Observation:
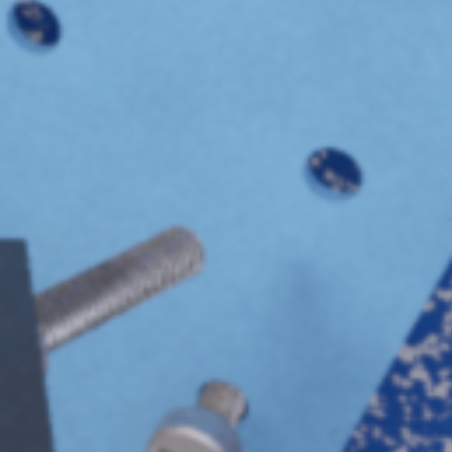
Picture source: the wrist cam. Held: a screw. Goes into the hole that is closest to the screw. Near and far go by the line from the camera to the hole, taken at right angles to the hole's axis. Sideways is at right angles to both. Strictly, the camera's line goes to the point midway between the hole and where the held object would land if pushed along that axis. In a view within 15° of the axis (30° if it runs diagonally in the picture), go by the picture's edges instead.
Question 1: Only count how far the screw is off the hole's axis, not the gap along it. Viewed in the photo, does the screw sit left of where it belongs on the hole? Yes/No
Yes
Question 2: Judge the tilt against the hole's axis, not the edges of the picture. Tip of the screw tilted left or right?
Right
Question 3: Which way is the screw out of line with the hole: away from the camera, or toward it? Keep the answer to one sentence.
It is out of line away from the camera.
